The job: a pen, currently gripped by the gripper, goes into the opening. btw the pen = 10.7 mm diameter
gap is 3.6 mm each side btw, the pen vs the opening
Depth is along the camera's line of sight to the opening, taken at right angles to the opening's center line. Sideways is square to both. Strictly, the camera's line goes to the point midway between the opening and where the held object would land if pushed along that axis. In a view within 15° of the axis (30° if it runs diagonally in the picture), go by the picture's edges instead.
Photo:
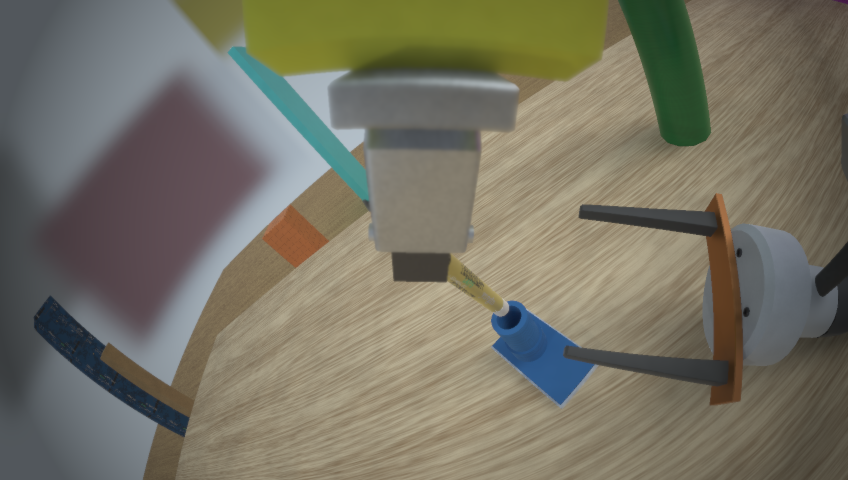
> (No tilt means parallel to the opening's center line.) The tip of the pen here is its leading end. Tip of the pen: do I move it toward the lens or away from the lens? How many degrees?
Toward the lens, 13°
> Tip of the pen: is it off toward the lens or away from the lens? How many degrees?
Away from the lens, 13°
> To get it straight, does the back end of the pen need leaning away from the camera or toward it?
Away from the camera
